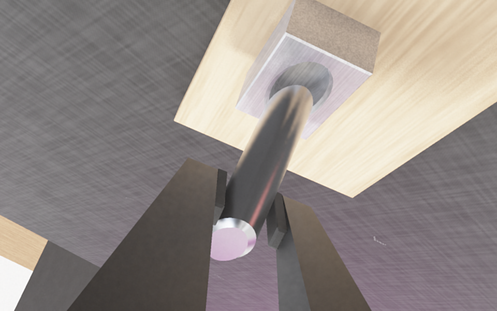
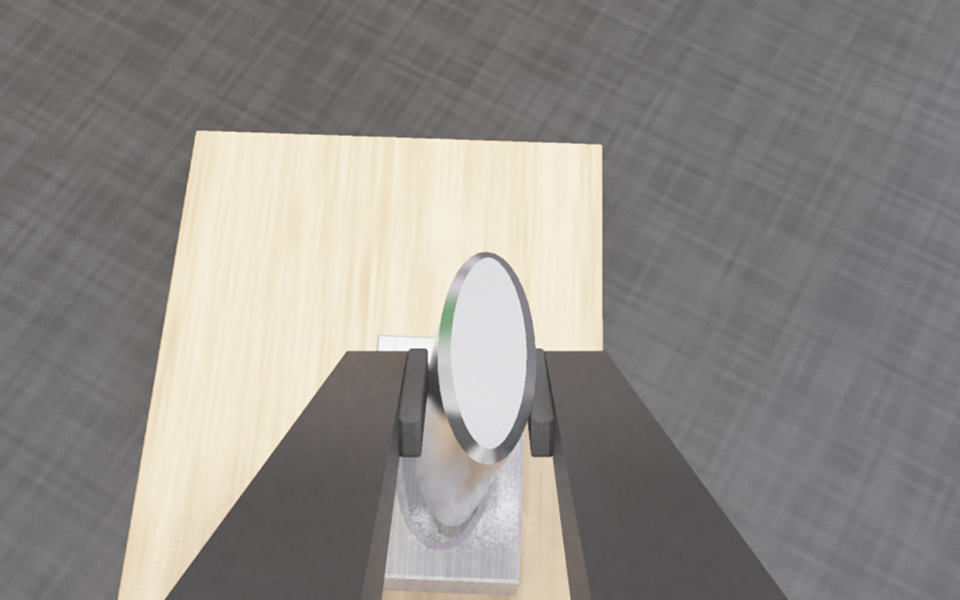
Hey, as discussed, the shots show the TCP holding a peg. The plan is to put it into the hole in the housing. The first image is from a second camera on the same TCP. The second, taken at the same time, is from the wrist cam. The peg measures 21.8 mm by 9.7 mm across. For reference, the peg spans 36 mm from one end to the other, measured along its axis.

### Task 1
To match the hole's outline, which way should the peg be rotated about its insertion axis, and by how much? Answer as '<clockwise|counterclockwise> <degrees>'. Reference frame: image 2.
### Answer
clockwise 2
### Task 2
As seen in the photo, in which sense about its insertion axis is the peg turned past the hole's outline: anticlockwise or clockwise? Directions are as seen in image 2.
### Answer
anticlockwise
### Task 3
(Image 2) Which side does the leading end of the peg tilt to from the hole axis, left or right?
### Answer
Left
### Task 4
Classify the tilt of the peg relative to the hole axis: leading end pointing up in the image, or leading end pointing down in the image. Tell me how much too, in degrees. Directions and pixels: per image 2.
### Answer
1 deg up
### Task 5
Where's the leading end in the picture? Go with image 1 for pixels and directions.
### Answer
[287, 109]
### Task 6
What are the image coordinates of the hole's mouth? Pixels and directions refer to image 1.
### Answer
[296, 93]
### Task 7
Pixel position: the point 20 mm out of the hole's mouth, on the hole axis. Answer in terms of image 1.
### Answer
[276, 166]
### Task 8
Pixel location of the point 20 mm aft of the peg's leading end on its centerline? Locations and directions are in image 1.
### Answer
[256, 178]
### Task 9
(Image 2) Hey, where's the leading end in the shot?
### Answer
[451, 441]
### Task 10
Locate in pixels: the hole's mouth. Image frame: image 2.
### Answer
[444, 452]
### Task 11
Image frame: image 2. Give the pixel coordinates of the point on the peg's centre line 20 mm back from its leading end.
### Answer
[469, 397]
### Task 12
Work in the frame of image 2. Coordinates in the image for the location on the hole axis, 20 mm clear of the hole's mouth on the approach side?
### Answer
[439, 407]
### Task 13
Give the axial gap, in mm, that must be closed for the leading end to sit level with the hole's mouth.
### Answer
4.9 mm
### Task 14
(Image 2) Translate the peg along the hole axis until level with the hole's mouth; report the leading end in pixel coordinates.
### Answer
[452, 451]
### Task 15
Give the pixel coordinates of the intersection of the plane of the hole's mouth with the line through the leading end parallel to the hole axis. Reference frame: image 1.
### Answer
[292, 92]
